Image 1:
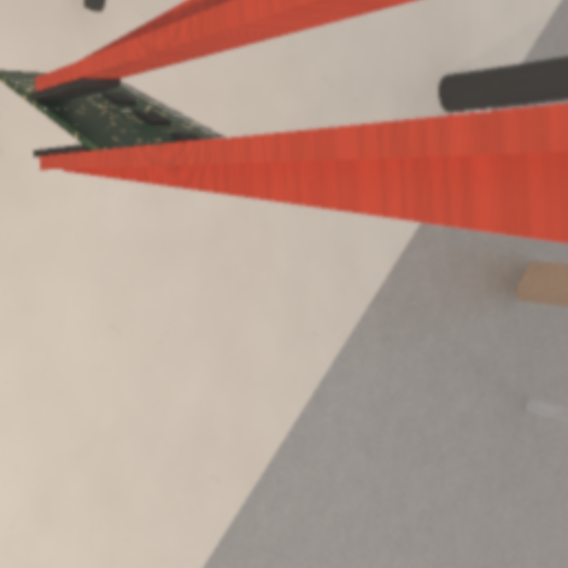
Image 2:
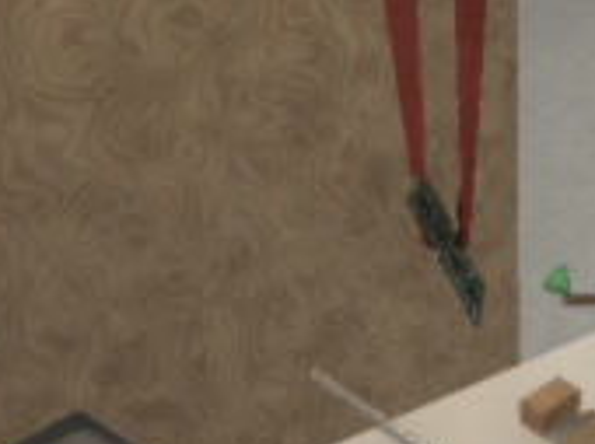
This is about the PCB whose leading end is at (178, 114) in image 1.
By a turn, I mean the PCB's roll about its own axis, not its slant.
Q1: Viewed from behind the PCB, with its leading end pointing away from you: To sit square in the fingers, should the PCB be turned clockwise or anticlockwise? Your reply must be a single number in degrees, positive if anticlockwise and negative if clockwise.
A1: 25

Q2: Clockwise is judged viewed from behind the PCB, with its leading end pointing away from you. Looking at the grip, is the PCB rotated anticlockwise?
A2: No
